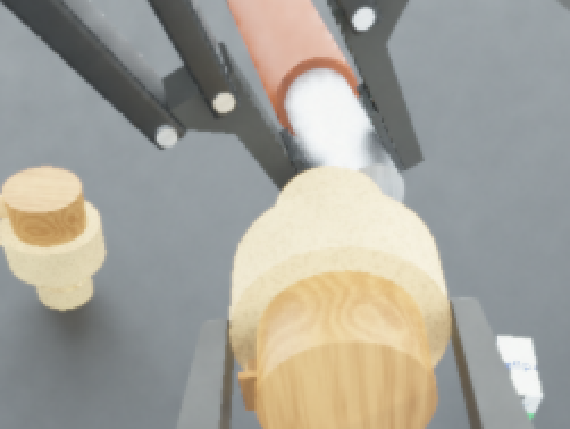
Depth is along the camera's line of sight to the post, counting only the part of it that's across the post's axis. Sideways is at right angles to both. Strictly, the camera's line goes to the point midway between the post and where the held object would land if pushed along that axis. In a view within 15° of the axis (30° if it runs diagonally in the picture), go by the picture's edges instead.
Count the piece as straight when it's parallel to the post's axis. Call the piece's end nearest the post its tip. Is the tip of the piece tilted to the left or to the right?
The tip is tilted to the right.
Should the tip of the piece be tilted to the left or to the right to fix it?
The tip should be tilted to the left.
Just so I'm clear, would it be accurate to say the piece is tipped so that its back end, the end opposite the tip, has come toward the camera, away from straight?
Yes
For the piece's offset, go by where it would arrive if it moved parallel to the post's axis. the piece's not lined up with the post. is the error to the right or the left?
to the left
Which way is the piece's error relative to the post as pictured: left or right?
Left
